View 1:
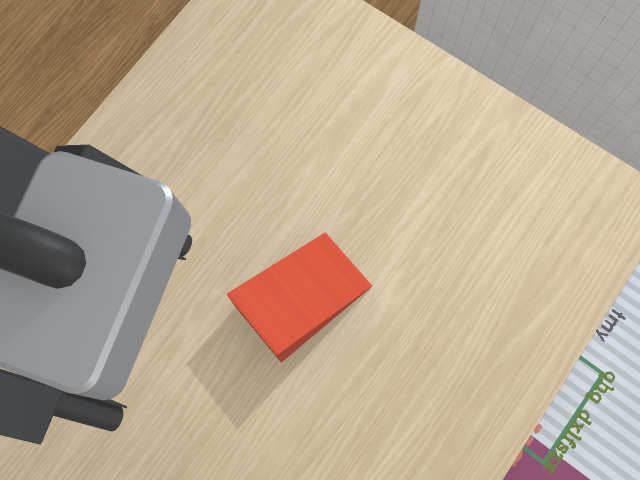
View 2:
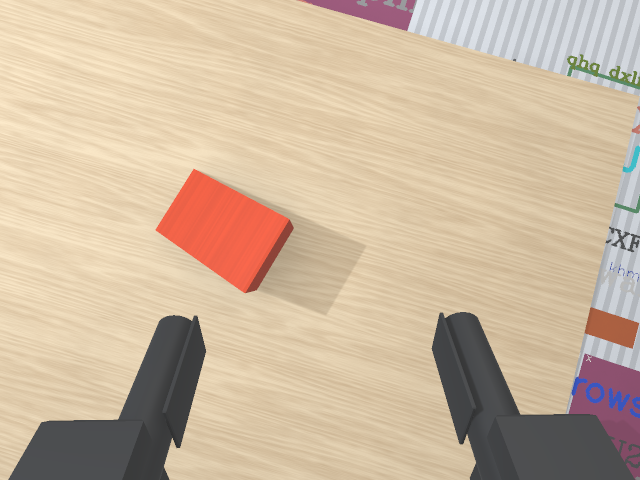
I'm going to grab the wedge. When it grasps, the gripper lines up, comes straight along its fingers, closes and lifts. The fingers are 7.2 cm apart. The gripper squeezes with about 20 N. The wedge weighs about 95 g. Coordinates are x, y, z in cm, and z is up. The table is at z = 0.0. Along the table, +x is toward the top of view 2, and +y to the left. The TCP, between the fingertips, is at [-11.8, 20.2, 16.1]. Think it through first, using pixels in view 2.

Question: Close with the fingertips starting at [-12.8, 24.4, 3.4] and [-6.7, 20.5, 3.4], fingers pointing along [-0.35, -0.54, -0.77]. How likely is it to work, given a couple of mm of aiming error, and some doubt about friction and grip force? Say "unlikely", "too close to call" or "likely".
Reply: Open fingertips: [250, 319] and [314, 221]
Their height above the table: 3.4 cm
Way in: clear.
The fingers overlap it by 2.0 cm from their tips.
Width at the pads: 5.0 cm
Once gripped, the pads press on it head-on.
Weight: about 95 g
Center of mass: [235, 235]
The pads can hold that.
Answer: likely
